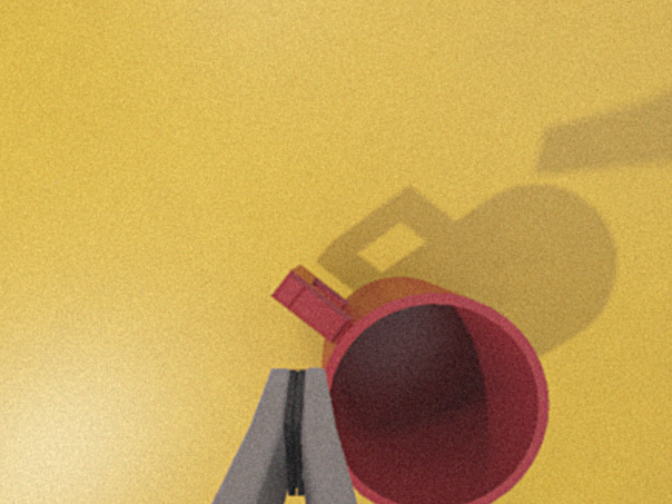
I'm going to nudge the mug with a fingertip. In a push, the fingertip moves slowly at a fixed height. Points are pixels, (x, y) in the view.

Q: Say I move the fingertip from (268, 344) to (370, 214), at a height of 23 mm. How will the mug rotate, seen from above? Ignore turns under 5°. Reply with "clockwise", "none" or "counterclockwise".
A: clockwise
